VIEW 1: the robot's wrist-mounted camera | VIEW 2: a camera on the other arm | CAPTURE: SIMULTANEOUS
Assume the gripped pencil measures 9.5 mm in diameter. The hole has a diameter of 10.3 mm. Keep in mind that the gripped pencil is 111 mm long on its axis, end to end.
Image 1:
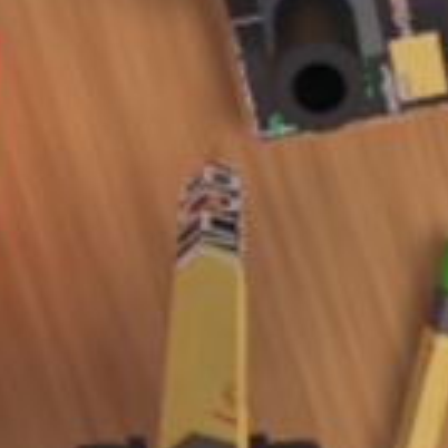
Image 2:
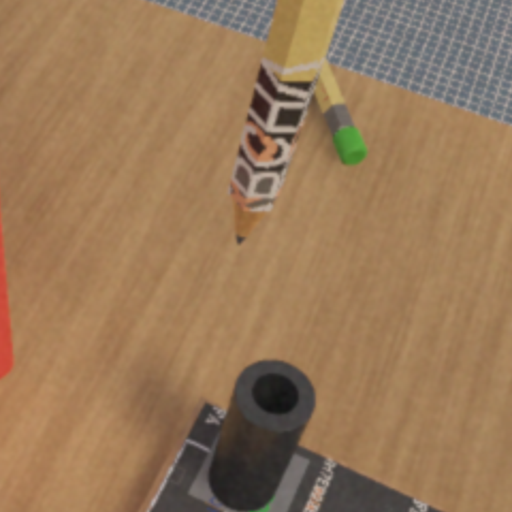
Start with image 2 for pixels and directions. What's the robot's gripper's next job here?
Shift the gripped pencil 16 mm to the right and 8 mm nearer to the camera. Then guide it straight in.
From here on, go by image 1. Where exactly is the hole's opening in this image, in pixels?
(319, 88)
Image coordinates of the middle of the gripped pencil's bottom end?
(215, 151)
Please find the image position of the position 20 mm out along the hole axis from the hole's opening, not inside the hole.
(322, 125)
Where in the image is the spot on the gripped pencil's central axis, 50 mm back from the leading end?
(209, 294)
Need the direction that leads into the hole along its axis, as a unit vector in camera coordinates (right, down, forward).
[0.06, -0.26, 0.96]
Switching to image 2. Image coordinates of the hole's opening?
(275, 393)
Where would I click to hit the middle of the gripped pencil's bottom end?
(239, 242)
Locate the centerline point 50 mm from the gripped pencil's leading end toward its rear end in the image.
(301, 32)
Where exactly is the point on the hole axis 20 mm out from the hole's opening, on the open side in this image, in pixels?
(294, 344)
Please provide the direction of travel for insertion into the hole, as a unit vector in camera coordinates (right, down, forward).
[-0.08, 0.54, 0.84]
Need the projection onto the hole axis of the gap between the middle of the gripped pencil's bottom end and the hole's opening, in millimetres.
36 mm
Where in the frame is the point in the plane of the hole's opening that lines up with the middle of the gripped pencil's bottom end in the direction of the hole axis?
(214, 344)
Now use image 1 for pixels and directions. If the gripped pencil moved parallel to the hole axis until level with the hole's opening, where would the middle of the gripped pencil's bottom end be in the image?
(224, 80)
